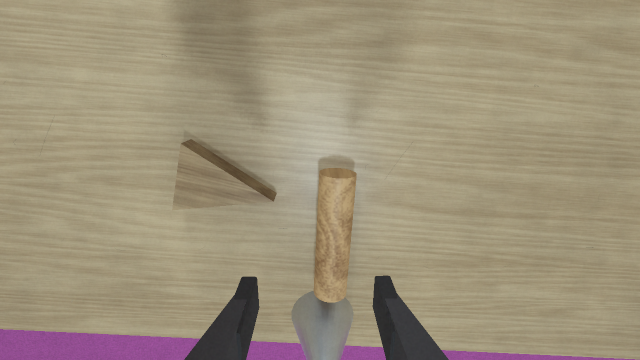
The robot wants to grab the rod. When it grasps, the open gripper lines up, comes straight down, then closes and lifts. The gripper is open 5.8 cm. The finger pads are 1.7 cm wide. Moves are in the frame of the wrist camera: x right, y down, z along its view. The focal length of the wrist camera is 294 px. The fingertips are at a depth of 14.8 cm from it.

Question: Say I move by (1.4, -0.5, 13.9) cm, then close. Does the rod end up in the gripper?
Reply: No.

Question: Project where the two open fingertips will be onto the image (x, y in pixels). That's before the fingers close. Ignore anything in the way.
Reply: (302, 232) and (361, 232)
